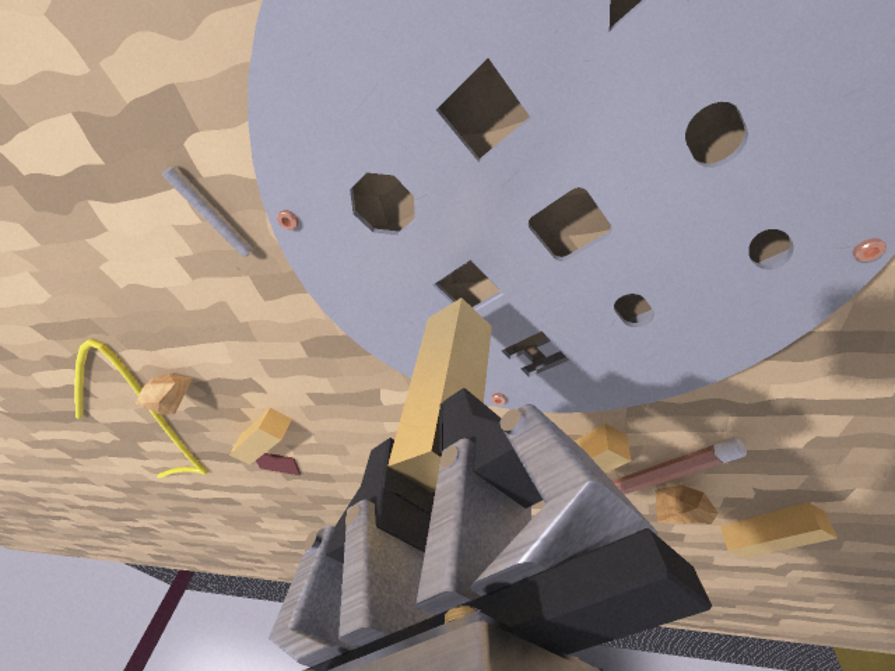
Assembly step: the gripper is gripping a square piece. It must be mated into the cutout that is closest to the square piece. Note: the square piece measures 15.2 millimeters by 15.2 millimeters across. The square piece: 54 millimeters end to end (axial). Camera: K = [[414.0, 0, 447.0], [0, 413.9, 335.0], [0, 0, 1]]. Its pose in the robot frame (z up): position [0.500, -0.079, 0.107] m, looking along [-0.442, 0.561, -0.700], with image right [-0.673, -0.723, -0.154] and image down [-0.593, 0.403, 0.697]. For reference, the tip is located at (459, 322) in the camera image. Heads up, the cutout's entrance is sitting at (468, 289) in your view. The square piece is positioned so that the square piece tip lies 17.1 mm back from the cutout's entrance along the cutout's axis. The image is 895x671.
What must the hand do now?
It's lined up and straight, so guide it straight in.
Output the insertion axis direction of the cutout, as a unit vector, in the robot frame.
[0.00, 0.00, -1.00]
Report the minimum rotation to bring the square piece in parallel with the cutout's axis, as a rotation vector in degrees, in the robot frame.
[0, 0, 0]
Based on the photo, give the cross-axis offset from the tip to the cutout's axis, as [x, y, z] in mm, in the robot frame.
[-0.2, -0.9, 0.0]
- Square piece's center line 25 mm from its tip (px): (448, 380)
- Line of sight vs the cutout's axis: 39°
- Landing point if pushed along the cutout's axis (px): (466, 290)
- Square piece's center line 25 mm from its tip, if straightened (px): (448, 380)
